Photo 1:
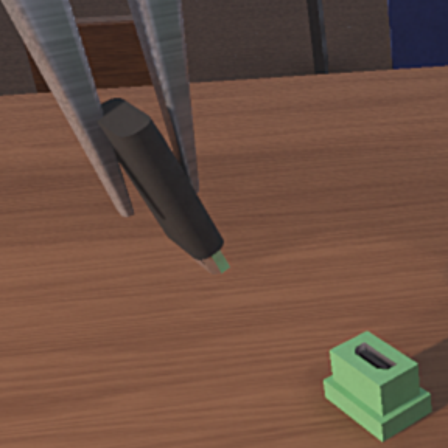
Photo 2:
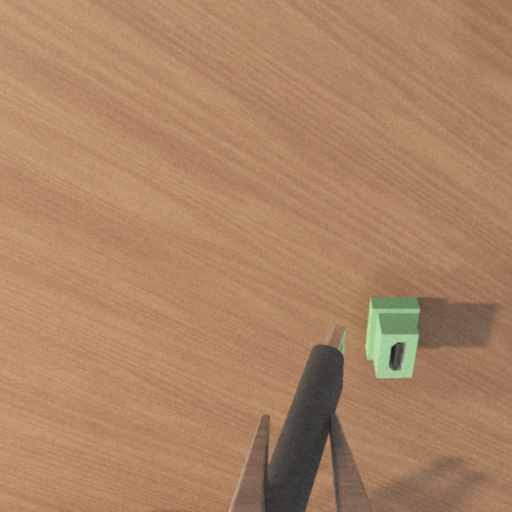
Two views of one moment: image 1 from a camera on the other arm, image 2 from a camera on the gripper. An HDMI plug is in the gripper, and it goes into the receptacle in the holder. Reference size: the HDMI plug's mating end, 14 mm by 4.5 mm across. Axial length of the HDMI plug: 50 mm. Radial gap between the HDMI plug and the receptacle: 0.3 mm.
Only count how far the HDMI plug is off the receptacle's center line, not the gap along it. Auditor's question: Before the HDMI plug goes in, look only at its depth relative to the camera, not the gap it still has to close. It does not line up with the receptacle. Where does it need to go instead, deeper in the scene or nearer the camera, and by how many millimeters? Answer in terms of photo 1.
Nearer the camera, 20.7 mm
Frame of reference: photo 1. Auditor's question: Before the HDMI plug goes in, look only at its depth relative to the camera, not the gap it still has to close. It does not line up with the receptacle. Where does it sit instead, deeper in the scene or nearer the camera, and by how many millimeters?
Deeper in the scene, 20.7 mm
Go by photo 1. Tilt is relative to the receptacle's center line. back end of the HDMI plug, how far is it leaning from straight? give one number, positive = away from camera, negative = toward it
-14.9°
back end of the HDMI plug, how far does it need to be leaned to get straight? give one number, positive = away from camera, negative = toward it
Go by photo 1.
+14.9°
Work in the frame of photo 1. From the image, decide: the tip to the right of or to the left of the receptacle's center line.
left
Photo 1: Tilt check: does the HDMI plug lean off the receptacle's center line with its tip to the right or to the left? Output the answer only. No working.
right
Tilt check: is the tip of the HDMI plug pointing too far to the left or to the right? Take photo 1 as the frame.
right
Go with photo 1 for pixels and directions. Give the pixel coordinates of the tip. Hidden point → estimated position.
(209, 261)
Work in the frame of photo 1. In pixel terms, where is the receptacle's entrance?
(373, 357)
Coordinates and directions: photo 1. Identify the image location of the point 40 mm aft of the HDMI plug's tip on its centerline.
(140, 149)
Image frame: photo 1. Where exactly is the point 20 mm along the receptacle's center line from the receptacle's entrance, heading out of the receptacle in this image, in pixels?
(366, 293)
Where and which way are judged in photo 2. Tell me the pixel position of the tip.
(337, 340)
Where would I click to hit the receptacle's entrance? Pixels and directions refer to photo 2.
(397, 356)
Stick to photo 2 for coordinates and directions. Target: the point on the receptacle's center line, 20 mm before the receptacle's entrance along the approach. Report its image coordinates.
(407, 406)
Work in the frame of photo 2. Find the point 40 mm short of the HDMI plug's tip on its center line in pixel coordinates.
(289, 482)
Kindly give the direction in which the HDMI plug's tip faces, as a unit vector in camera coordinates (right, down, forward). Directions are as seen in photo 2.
[0.32, -0.59, 0.74]
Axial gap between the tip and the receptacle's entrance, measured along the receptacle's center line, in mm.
25.3 mm
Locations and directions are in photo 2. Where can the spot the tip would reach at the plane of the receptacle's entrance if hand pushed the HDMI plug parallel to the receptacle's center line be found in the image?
(331, 278)
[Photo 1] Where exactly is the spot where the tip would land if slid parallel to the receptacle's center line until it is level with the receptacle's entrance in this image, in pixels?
(224, 340)
